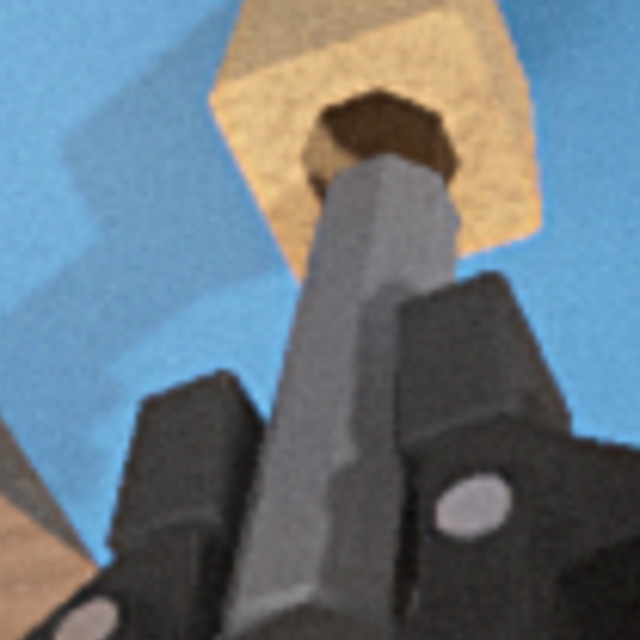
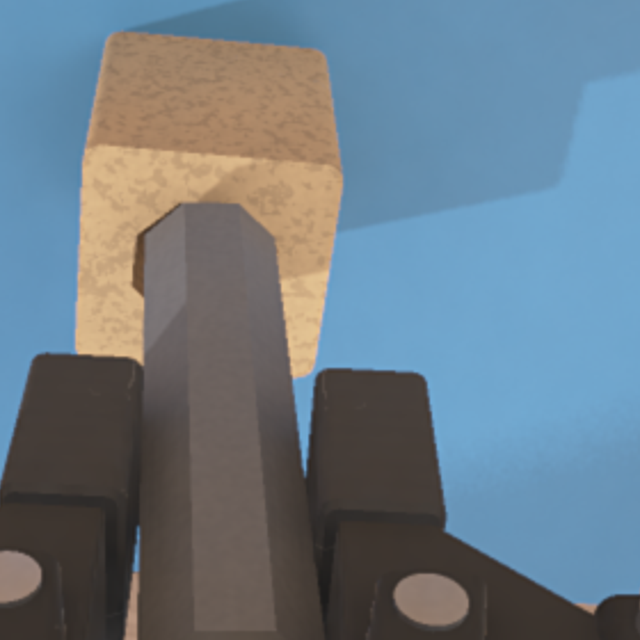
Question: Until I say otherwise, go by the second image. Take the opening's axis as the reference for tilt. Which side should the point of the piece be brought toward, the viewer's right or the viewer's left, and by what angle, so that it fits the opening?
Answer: The viewer's right, 2.3°

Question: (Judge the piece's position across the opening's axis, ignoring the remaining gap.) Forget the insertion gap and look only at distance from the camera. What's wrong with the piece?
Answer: Too close to the camera.
